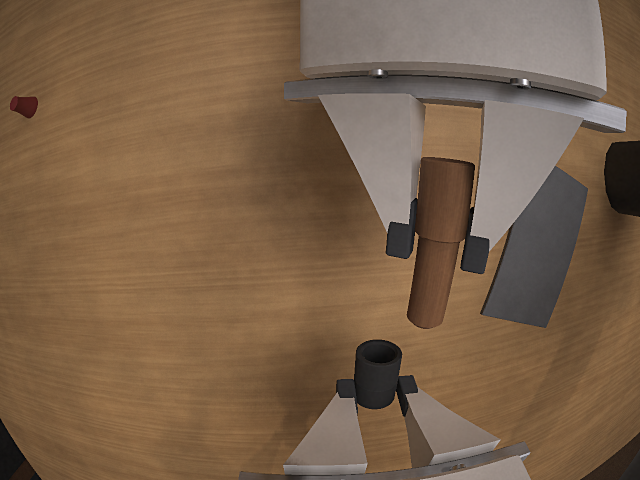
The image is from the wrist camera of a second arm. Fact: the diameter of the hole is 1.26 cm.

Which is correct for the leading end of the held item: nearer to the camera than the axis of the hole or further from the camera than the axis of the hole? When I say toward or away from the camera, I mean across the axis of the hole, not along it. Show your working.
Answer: Tip at (423, 321), hole at (379, 351)
Gap along the axis ≈ 19.4 mm
Pushed straight in, it lands at (415, 367)
Its miss has a component of 10.8 px nearer to the camera
Scale that way ≈ 1.61 px/mm
Offset = 10.8 / 1.61 = 6.7 mm
Final answer: nearer

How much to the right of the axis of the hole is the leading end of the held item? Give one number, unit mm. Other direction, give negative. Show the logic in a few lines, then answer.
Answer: Tip at (423, 321), hole at (379, 351)
Gap along the axis ≈ 19.4 mm
Pushed straight in, it lands at (415, 367)
Its miss has a component of 38.2 px to the right
Scale that way ≈ 2.67 px/mm
Offset = 38.2 / 2.67 = 14.3 mm
Final answer: +14.3

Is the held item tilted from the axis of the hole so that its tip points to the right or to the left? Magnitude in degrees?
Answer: 2° left

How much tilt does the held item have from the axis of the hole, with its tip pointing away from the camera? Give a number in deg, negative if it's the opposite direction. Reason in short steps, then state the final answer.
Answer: If it were straight, the held item would be seen about 60° from end-on
It's seen about 56° from end-on
Its back end leans 60 - 56 = 4° nearer to the camera, so its tip points further from the camera
Final answer: +4
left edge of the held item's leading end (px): (411, 319)
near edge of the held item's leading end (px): (423, 328)
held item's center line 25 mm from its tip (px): (437, 250)
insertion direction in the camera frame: [0.01, 0.96, 0.28]
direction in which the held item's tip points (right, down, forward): [0.00, 0.93, 0.37]
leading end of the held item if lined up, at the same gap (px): (383, 307)
